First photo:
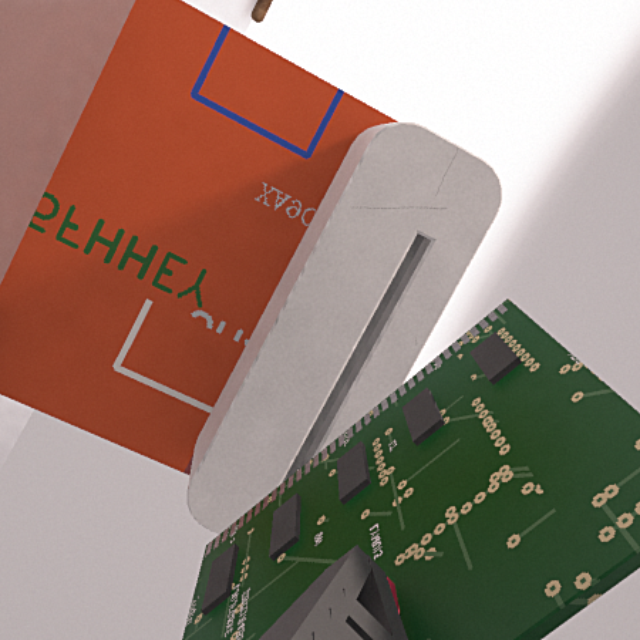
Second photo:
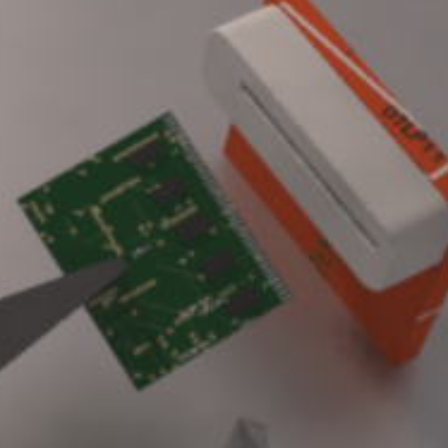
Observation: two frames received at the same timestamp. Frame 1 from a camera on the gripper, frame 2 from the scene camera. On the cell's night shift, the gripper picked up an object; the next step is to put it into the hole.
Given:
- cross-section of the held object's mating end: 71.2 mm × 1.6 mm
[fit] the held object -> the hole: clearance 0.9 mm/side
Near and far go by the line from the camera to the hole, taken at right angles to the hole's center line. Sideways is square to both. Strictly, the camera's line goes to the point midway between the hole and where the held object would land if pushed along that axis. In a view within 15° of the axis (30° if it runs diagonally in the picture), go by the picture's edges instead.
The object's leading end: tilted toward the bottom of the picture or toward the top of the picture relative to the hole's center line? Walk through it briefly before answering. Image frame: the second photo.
Leading end at [230, 203]
30 mm back along its center line: [154, 248]
If it were straight, that would be at [151, 239]
The difference has a component of 9.1 px toward the bottom of the picture
At about 3.17 px/mm, that's 9.1 / 3.17 = 2.9 mm
Its rear end leans asin(2.9 / 30) = 6° that way, so its leading end points toward the top of the picture
Answer: up
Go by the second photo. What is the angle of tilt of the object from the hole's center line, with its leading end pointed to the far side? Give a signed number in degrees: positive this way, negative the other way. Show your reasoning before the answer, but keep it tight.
If it were straight, the object would be seen about 65° from end-on
It's seen about 67° from end-on
Its rear end leans 67 - 65 = 2° to the far side, so its leading end points to the near side
Answer: -2
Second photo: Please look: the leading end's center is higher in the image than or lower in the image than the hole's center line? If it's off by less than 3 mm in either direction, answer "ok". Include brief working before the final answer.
Leading end at [230, 203], hole at [306, 164]
Gap along the axis ≈ 28.4 mm
Pushed straight in, it lands at [303, 169]
Its miss has a component of 3.9 px toward the bottom of the picture
Scale that way ≈ 3.11 px/mm
Offset = 3.9 / 3.11 = 1.3 mm
Answer: ok
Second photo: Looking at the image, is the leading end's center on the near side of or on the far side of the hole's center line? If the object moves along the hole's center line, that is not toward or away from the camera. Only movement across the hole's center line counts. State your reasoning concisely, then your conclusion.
The second photo: leading end at [230, 203], hole at [306, 164]
The first photo: leading end at [354, 429], hole at [346, 382]
Let g be the gap along the axis, d the offset away from the second photo's camera, and s the offset downward in the second photo
s ≈ 1.3 mm
In the second photo it looks 26.6 mm out along the axis: 0.88 g + 0.47 d = 26.6
In the first photo it looks 8.1 mm out along the axis: 0.38 g - 0.9 d + 0.22 s = 8.1
Solving: g = 28.4 mm, d = 3.3 mm
Answer: far side
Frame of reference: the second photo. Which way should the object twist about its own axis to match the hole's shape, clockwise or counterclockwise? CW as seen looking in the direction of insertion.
counterclockwise
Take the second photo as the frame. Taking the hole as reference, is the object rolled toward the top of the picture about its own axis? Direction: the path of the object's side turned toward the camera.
no
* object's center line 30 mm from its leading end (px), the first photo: [367, 530]
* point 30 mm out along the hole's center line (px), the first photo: [371, 442]
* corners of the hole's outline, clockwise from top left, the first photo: [418, 233], [432, 240], [277, 522], [264, 517]
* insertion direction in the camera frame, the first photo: [-0.10, -0.16, 0.98]
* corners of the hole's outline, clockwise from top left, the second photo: [242, 81], [376, 244], [373, 250], [240, 88]
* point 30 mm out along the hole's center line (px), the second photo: [228, 199]
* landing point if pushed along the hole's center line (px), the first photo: [333, 374]
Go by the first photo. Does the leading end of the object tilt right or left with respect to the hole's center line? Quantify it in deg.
right, 6°
